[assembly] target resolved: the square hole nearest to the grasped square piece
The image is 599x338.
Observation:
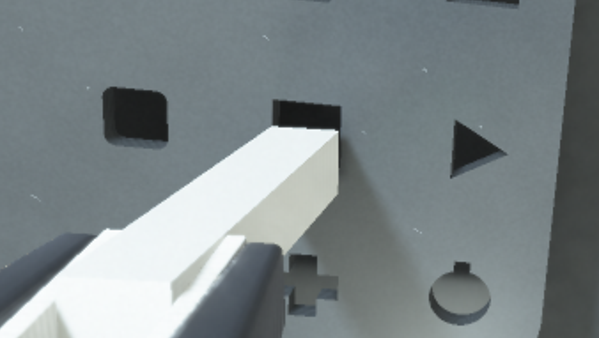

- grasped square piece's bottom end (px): [305, 160]
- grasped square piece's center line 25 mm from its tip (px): [257, 203]
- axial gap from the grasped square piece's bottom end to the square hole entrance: 2.5 mm
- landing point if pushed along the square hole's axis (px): [308, 155]
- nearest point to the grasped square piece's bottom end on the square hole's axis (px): [302, 139]
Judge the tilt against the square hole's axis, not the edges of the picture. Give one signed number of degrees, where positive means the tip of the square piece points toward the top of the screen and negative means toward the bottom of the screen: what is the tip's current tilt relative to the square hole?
-6
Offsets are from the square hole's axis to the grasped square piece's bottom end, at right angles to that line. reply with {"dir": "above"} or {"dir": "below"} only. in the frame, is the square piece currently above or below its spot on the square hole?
{"dir": "below"}
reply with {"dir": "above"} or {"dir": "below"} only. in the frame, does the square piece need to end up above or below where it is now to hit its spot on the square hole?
{"dir": "above"}
